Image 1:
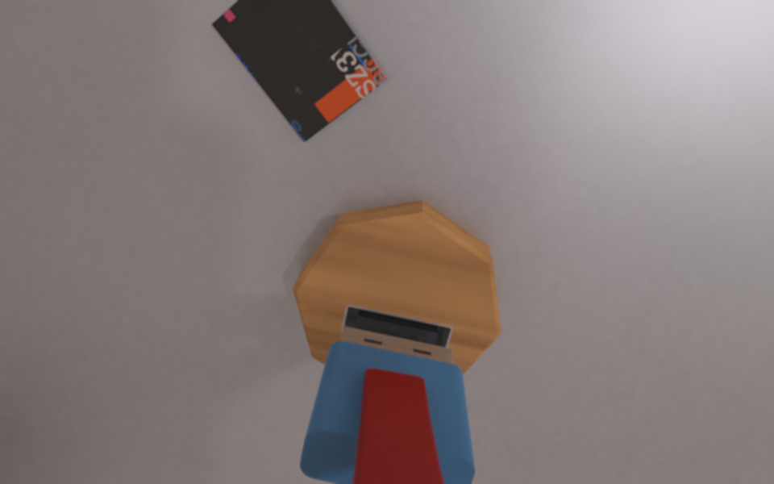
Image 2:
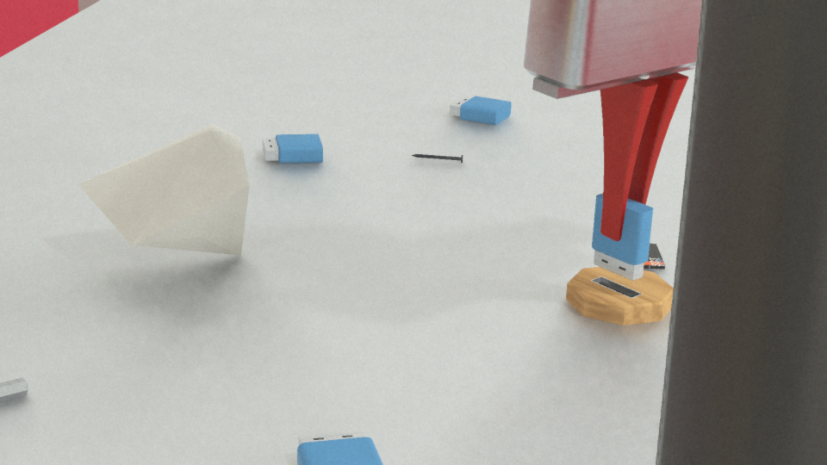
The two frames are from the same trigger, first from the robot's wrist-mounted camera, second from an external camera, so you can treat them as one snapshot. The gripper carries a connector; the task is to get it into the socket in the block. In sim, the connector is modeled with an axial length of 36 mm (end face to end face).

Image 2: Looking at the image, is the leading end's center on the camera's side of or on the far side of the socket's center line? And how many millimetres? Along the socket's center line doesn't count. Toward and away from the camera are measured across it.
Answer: Far side, 0.1 mm
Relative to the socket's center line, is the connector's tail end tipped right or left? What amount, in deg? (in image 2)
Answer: 0 degrees
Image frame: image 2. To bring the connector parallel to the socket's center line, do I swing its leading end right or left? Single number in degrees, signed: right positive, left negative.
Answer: 0
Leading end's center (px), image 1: (394, 349)
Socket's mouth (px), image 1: (396, 330)
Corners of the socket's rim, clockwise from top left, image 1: (348, 306), (451, 328), (443, 353), (342, 331)
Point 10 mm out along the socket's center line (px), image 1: (395, 352)
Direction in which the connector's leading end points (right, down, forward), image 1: [0.05, -0.38, 0.92]
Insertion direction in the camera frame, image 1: [0.05, -0.38, 0.92]
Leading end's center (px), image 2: (617, 270)
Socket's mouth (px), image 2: (616, 287)
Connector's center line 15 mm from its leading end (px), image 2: (620, 242)
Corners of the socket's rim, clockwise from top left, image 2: (591, 280), (601, 276), (641, 294), (631, 297)
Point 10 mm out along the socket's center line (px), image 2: (618, 268)
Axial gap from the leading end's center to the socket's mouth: 8.8 mm
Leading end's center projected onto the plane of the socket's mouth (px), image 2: (616, 287)
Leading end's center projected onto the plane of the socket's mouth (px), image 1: (396, 329)
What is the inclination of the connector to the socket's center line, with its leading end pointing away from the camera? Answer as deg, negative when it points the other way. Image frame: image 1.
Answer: 0
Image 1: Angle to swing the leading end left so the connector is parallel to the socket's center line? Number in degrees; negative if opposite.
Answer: 0
